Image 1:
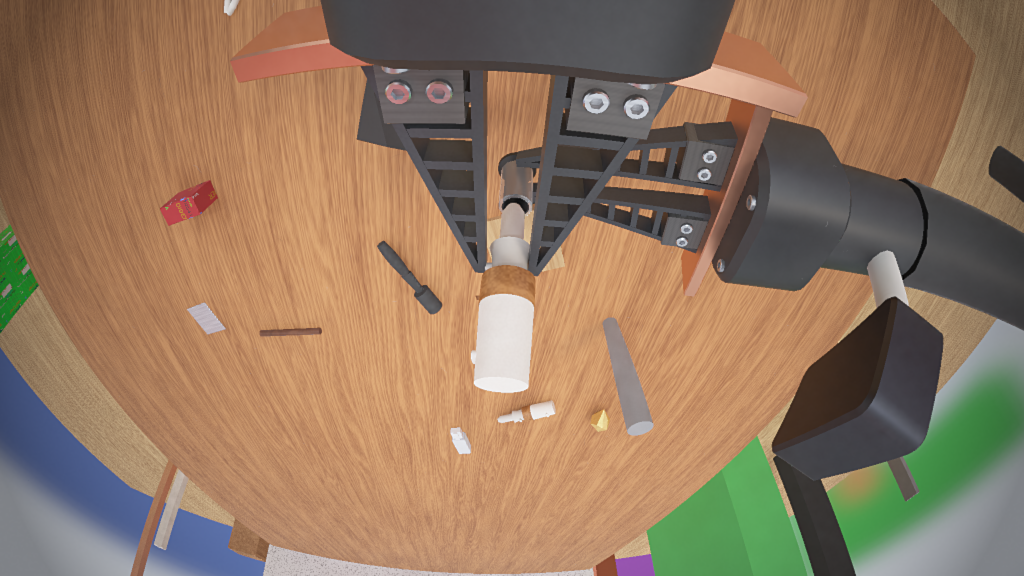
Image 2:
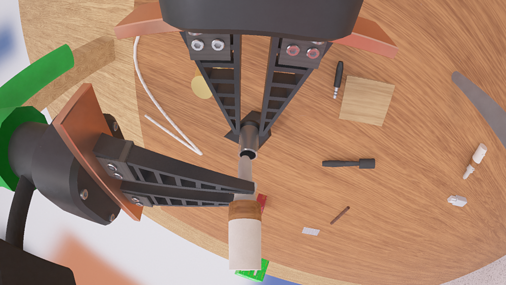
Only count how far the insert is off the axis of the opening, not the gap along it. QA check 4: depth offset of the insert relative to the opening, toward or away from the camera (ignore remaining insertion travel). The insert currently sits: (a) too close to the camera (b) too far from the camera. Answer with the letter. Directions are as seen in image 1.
a
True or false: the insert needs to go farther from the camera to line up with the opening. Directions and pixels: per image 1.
True
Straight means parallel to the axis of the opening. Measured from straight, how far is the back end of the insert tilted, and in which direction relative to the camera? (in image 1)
3°, away from the camera
